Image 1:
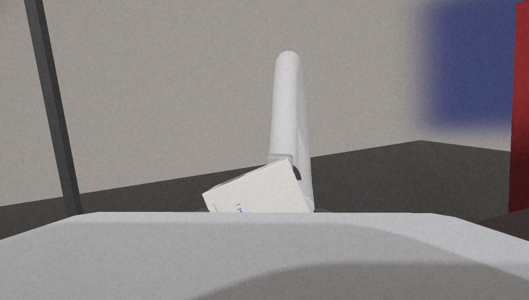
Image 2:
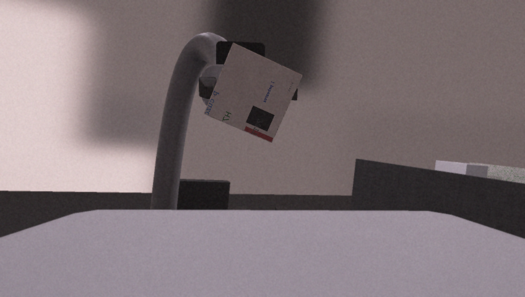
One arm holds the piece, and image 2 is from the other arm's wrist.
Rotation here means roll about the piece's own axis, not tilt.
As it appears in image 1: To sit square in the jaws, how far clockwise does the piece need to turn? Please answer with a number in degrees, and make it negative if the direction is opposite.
23
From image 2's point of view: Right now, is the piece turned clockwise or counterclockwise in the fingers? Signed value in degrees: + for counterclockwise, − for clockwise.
-23
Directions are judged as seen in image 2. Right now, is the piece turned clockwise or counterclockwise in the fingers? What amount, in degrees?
23° clockwise
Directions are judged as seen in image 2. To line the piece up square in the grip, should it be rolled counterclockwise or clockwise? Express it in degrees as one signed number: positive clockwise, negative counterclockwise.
-23
